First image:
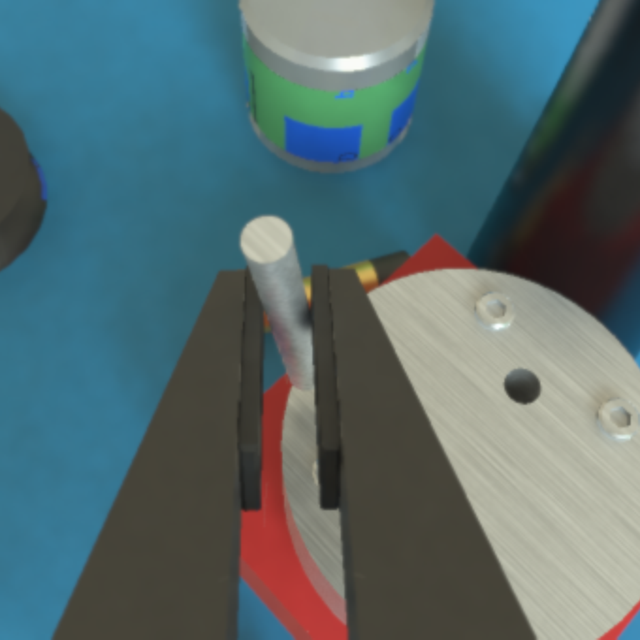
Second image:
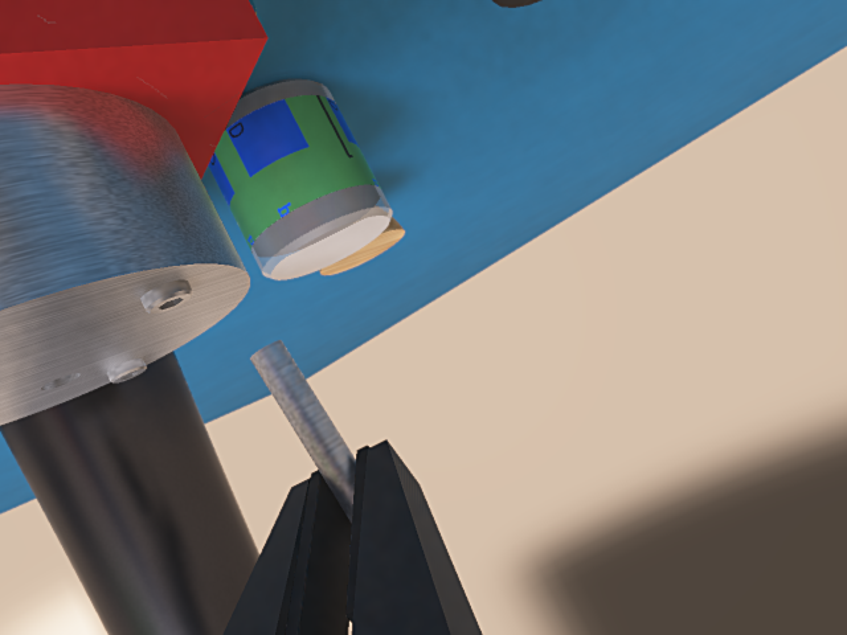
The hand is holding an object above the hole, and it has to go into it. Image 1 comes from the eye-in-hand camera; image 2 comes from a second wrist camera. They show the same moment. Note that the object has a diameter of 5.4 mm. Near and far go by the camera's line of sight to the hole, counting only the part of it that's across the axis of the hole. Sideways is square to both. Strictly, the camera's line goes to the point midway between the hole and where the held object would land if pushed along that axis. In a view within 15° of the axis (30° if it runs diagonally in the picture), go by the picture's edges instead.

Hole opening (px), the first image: (522, 386)
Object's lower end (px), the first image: (306, 372)
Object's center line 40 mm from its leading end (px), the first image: (273, 262)
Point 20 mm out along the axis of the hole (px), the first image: (552, 342)
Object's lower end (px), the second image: (266, 349)
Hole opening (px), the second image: (61, 381)
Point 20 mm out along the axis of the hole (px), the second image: (112, 491)
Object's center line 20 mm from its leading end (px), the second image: (335, 461)
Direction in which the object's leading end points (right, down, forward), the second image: [-0.55, -0.83, 0.11]
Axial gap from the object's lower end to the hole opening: 12.0 mm
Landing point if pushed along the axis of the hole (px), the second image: (231, 280)
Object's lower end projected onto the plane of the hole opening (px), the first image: (305, 397)
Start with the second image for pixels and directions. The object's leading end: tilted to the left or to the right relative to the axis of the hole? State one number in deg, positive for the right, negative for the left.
-5
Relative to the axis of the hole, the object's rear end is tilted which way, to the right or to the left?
Right
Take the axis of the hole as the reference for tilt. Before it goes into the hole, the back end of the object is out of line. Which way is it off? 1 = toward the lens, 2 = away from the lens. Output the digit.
1
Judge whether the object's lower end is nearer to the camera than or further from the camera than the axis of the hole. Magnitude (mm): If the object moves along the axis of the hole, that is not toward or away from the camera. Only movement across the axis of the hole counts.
Nearer, 19.4 mm
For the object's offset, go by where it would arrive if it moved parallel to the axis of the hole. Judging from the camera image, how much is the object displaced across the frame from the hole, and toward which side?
29.0 mm toward the right
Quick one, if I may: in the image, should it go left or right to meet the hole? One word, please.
left
